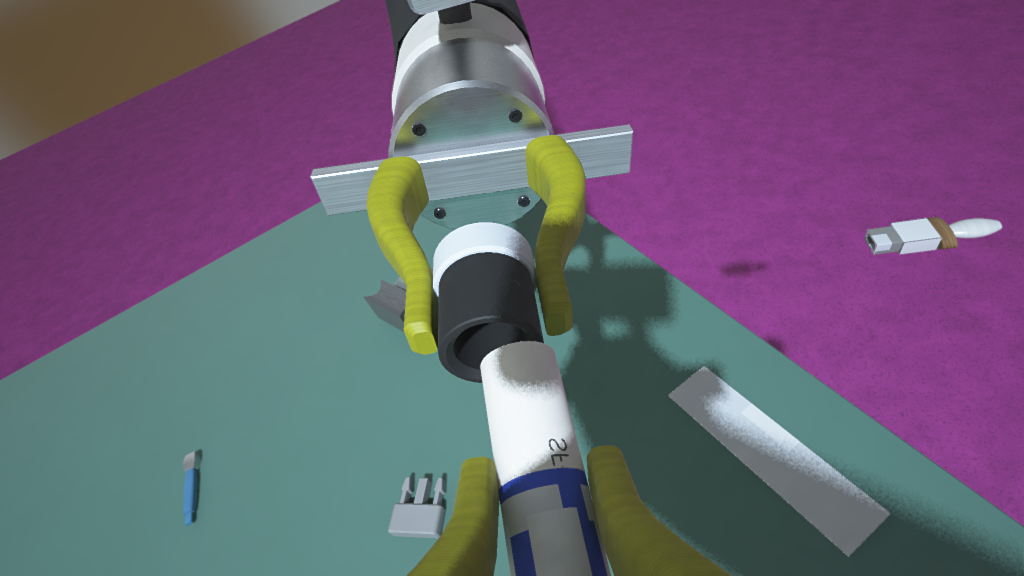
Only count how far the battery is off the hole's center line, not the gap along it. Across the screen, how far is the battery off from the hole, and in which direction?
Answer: 6.1 mm to the right
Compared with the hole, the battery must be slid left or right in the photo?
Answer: Left
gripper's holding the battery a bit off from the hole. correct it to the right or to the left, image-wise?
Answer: to the left
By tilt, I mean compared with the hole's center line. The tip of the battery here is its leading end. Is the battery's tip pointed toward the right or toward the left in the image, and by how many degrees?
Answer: Toward the left, 3°
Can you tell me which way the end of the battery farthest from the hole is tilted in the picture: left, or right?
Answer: Right
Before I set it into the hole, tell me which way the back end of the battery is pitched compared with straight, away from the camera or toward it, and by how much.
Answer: Away from the camera by 8°
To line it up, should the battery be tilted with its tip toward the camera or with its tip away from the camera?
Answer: Tilt it 8° with its tip away from the camera.
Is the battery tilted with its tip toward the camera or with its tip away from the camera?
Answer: It's tilted 8° with its tip toward the camera.
